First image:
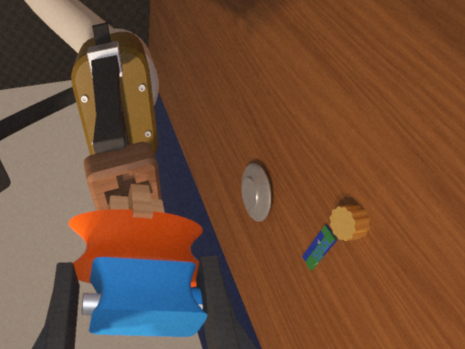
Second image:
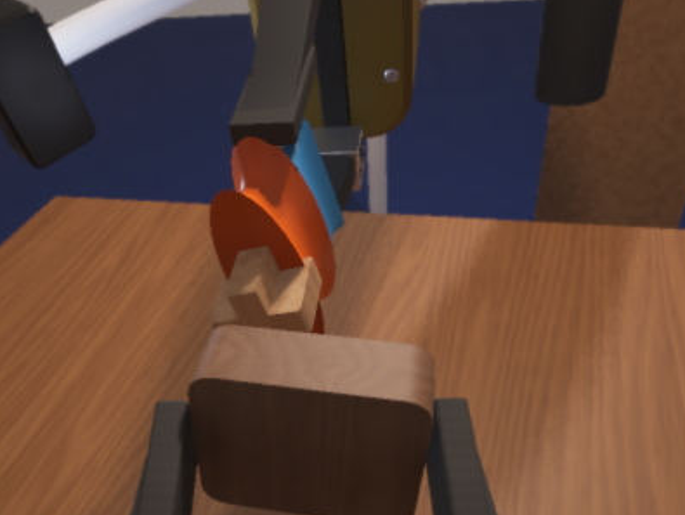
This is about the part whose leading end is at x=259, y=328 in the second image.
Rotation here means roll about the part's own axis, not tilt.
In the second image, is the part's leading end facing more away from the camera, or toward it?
toward
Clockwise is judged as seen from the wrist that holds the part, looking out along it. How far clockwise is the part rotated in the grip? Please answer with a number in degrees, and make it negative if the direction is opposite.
+12
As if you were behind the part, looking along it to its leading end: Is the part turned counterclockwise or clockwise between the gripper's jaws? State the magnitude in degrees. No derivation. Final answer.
12° clockwise
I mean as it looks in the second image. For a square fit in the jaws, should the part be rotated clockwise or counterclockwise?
clockwise
